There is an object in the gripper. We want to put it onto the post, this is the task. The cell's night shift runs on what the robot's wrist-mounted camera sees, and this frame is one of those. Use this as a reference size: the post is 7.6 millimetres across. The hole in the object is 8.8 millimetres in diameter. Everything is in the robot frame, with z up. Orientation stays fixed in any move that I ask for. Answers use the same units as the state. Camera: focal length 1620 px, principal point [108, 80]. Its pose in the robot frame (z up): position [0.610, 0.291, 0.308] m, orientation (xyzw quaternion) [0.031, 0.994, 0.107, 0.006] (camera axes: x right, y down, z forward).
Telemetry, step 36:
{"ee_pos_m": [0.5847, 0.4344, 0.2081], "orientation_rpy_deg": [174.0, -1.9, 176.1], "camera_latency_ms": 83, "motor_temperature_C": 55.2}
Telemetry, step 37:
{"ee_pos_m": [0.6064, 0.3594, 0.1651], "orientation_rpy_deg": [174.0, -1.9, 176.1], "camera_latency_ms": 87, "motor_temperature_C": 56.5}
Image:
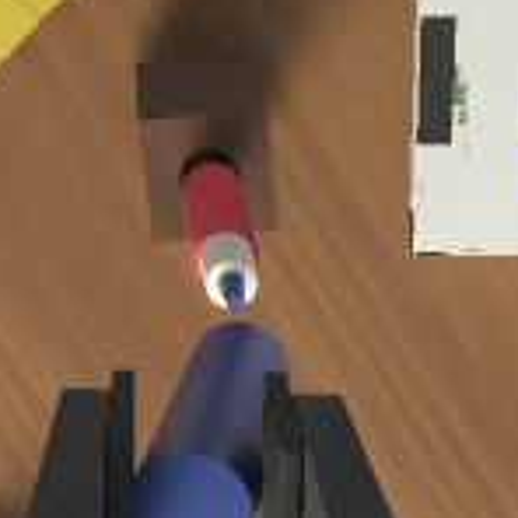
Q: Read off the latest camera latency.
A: 87 ms

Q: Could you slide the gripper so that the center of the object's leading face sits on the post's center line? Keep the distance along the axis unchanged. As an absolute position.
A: [0.6052, 0.3605, 0.1651]

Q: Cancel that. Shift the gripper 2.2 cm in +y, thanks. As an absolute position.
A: [0.6064, 0.3814, 0.1651]
